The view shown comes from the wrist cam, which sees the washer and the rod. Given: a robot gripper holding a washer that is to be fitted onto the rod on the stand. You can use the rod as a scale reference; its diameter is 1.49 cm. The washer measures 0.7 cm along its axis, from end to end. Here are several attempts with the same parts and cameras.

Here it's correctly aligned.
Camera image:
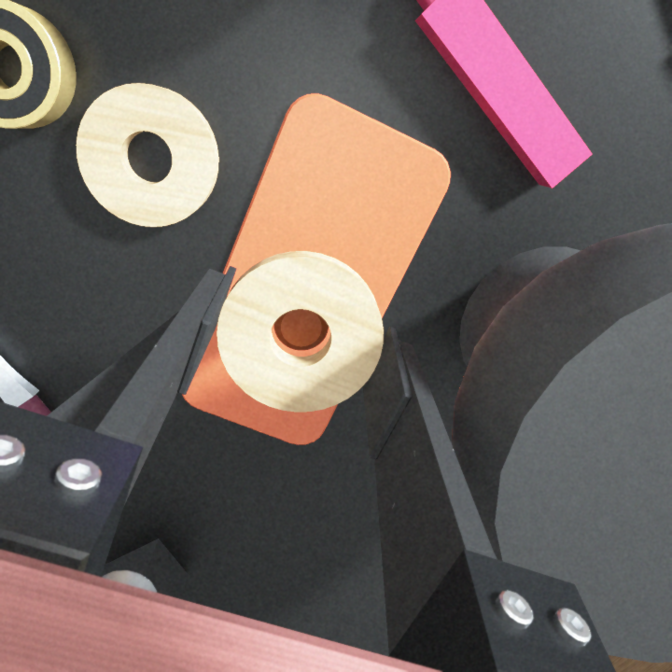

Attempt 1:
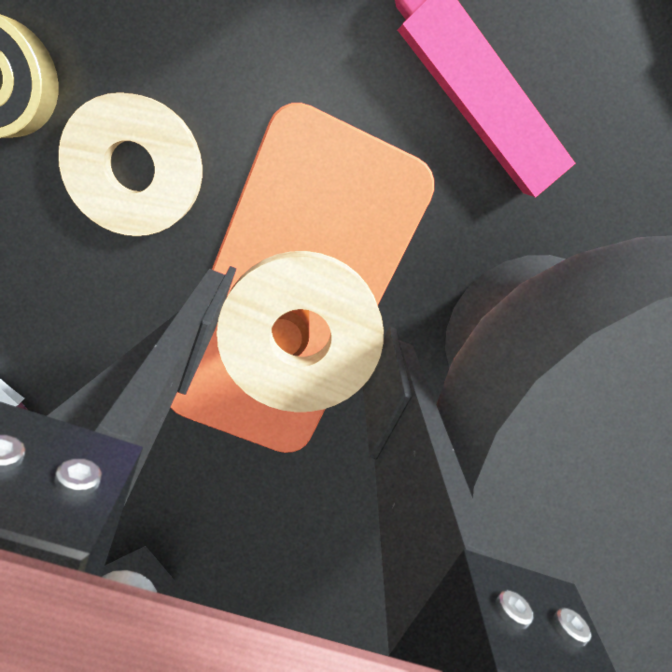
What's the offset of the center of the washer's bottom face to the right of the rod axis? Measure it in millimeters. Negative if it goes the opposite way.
5.0
